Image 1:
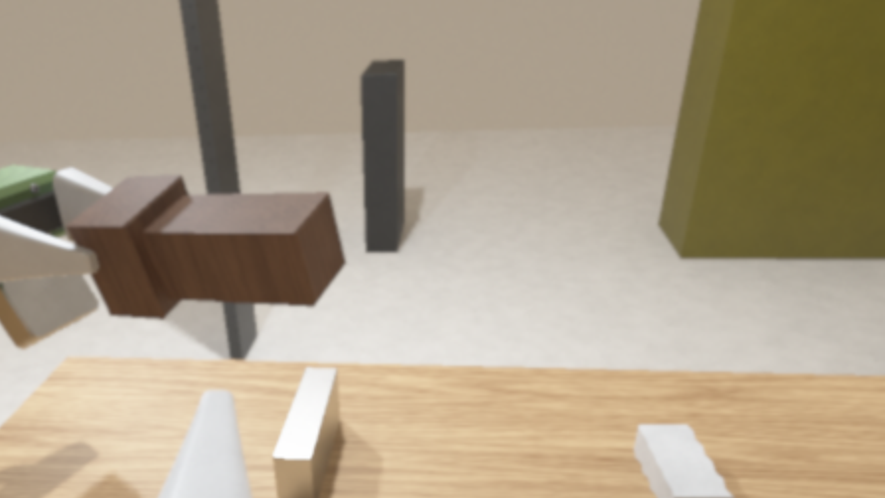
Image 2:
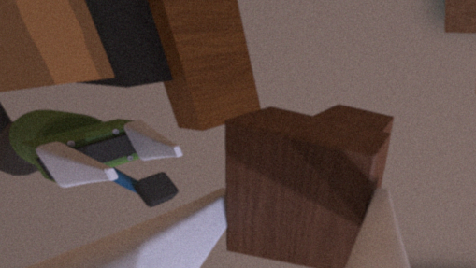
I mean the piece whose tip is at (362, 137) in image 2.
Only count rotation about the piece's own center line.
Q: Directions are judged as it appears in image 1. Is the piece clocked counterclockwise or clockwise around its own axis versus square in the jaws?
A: counterclockwise
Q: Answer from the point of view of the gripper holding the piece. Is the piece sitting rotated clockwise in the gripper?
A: yes
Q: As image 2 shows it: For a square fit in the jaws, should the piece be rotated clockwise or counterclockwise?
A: counterclockwise
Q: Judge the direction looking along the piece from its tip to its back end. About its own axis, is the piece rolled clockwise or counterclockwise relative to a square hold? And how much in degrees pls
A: counterclockwise, 12 deg
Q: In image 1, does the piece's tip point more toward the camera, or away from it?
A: toward
